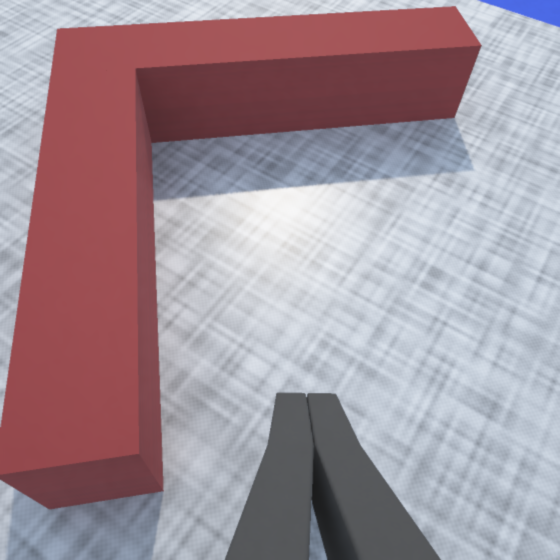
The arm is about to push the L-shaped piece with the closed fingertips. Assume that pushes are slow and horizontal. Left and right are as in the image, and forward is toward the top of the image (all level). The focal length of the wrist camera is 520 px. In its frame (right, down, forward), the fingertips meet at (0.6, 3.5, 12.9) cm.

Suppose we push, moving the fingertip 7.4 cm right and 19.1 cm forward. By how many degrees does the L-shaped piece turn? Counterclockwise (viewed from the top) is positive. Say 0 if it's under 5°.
15

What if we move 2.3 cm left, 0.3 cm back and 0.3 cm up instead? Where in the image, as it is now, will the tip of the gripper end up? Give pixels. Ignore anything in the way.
(208, 425)

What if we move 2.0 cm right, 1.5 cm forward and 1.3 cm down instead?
(371, 385)
